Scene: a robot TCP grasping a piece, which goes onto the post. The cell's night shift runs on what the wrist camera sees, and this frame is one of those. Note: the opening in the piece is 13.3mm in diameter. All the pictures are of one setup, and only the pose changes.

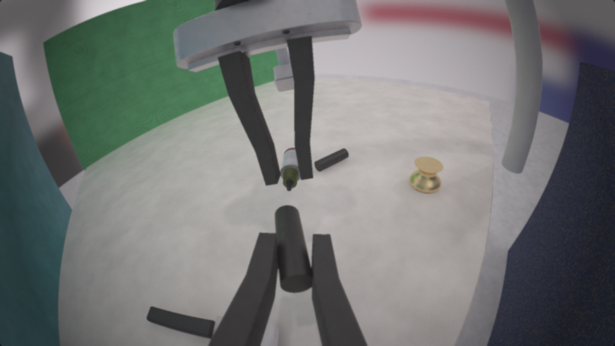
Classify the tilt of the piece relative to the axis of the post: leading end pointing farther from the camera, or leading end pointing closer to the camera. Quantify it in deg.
Farther, 5 degrees
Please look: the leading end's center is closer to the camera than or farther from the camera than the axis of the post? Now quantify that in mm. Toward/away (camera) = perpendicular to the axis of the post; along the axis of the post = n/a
Farther, 2.7 mm

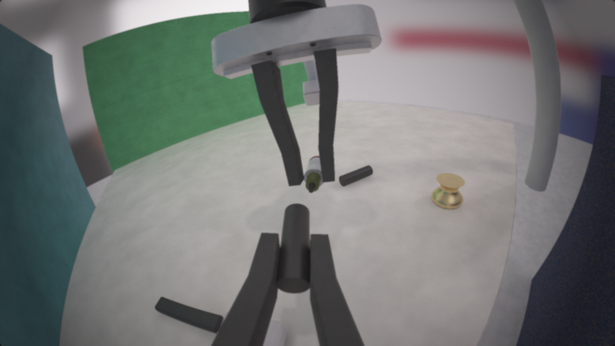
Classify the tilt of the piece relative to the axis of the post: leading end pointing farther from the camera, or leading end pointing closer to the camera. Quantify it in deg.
Closer, 5 degrees

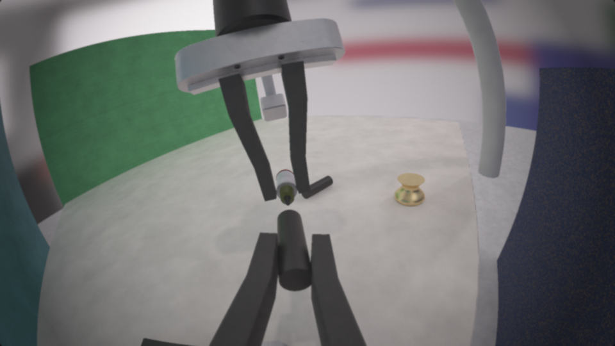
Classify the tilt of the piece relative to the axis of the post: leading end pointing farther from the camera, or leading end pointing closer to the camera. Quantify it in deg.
0 degrees
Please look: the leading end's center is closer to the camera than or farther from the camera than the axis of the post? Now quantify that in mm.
Closer, 0.1 mm

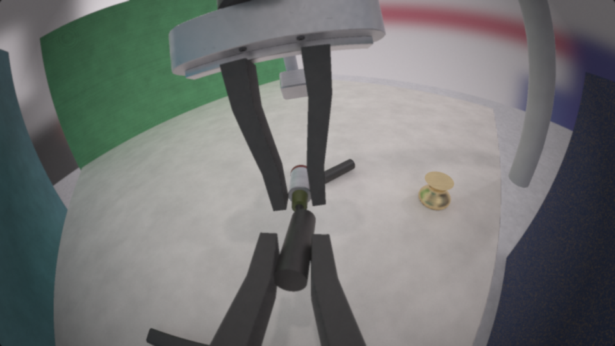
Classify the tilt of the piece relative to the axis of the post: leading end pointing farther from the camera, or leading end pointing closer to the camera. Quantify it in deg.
Farther, 10 degrees
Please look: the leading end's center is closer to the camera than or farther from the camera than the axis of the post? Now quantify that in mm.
Farther, 0.1 mm

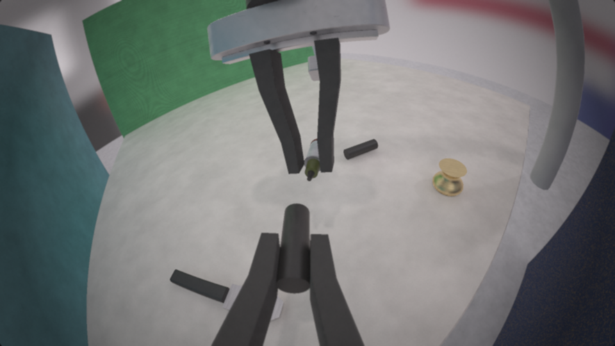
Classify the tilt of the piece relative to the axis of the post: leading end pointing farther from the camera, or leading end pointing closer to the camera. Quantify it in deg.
Farther, 9 degrees
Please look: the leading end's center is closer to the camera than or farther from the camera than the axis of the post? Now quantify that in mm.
Closer, 5.4 mm

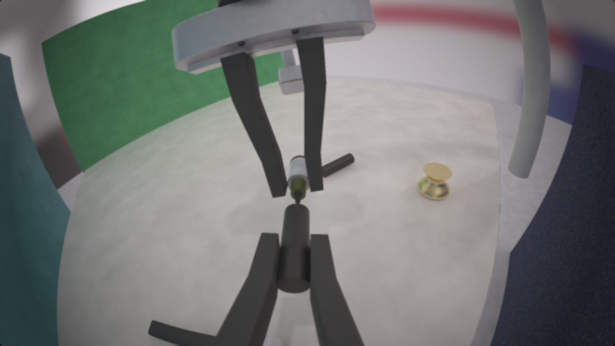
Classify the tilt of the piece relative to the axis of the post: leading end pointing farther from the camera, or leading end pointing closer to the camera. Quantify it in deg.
0 degrees
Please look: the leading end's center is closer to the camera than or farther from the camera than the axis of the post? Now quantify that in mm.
0.0 mm

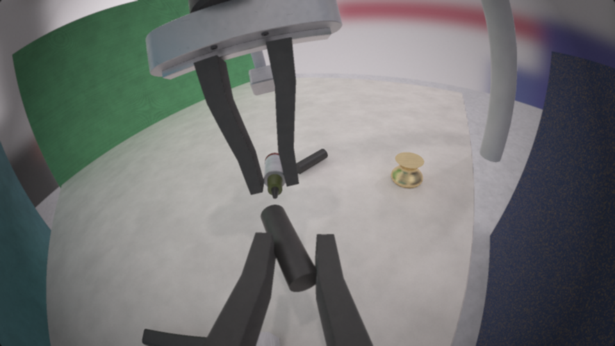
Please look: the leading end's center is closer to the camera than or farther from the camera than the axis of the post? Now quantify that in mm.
Closer, 0.5 mm

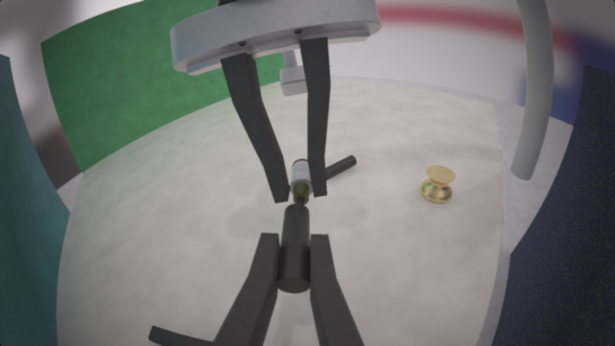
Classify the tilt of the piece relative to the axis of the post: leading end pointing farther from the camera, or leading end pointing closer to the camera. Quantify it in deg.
0 degrees
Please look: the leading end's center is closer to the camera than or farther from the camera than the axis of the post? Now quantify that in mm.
Closer, 0.4 mm
